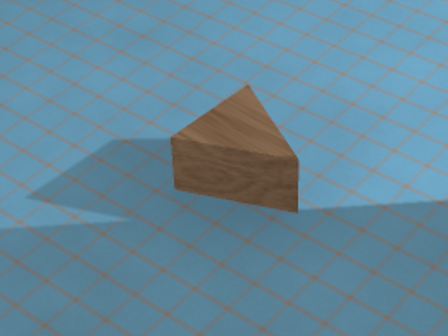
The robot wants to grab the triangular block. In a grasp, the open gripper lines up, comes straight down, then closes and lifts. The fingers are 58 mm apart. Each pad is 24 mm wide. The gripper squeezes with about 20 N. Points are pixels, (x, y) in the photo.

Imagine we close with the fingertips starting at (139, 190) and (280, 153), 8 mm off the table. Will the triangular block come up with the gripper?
Yes.
